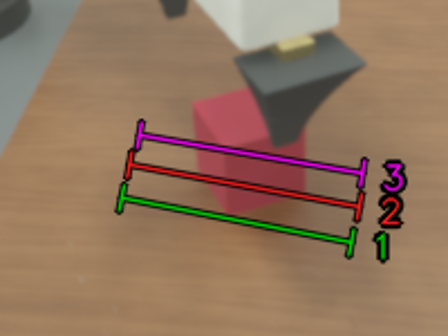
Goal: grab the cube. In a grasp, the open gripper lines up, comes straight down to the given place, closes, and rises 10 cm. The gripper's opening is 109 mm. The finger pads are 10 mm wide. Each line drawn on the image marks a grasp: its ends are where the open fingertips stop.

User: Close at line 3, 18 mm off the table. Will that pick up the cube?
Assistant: Yes
